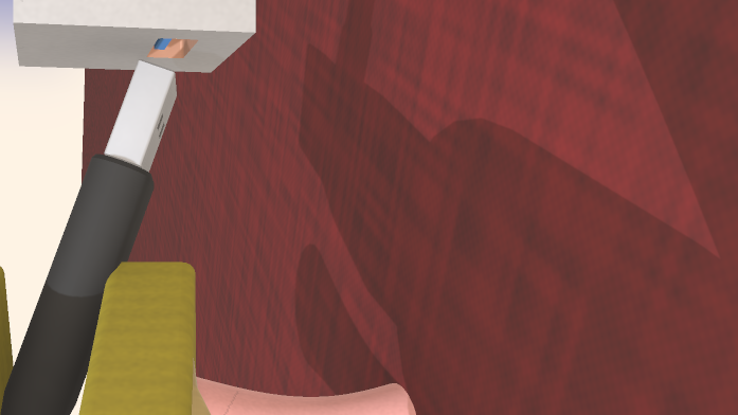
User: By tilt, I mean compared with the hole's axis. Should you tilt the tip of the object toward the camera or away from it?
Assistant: toward

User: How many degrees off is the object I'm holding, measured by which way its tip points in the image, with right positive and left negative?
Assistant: 19°

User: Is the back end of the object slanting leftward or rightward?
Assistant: It slants leftward.

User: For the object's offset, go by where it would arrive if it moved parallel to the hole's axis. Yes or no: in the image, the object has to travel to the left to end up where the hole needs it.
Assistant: No

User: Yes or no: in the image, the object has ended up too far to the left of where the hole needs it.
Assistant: Yes
